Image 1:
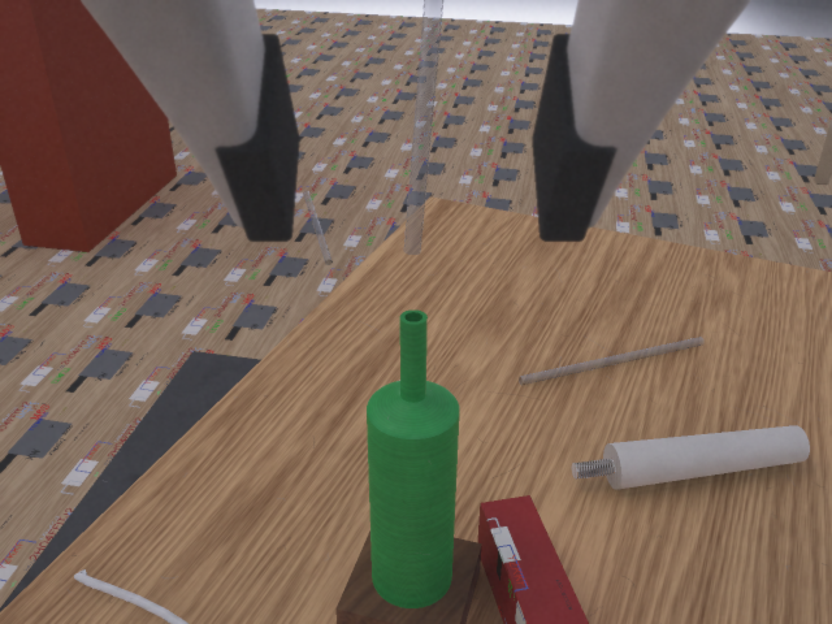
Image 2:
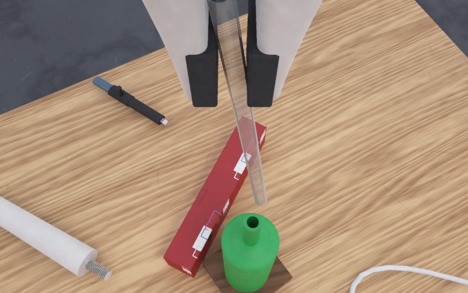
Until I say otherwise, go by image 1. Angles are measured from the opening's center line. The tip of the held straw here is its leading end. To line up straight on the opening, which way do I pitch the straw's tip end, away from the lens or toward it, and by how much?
Away from the lens, 4.9°
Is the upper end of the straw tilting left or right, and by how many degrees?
Right, 4.3 degrees
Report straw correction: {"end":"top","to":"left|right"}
{"end":"top","to":"left"}
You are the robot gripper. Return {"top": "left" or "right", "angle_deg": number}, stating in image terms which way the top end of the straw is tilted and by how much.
{"top": "right", "angle_deg": 4.3}
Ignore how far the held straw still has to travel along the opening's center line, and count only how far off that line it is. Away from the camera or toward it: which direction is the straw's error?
Toward the camera.
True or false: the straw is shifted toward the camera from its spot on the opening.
True
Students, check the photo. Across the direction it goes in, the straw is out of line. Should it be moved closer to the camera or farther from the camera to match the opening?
Farther
